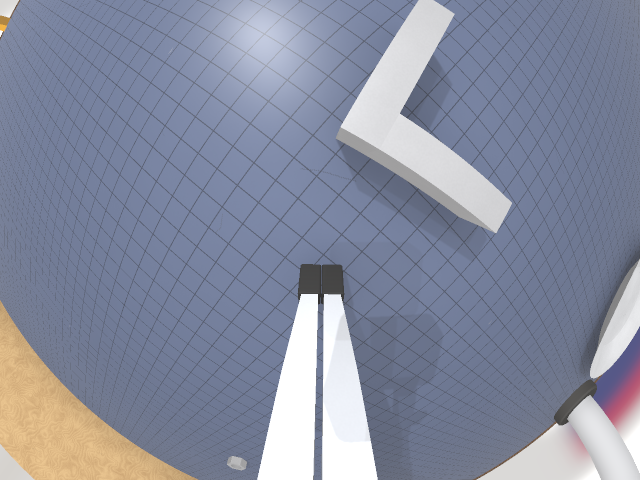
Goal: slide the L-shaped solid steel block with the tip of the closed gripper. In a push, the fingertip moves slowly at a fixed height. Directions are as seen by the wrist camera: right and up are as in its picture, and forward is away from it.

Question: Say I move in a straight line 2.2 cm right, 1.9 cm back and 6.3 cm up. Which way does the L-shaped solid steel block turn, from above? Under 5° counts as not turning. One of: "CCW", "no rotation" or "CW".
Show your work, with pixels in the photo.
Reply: The push goes from (321, 270) to (371, 131).
In the photo, it goes mostly up.
The center of mass is at (415, 119). Projected to the push's height, it's at (408, 123).
The push's line passes left of the center of mass.
Pushing up, left of the center of mass, turns it clockwise.
Answer: CW
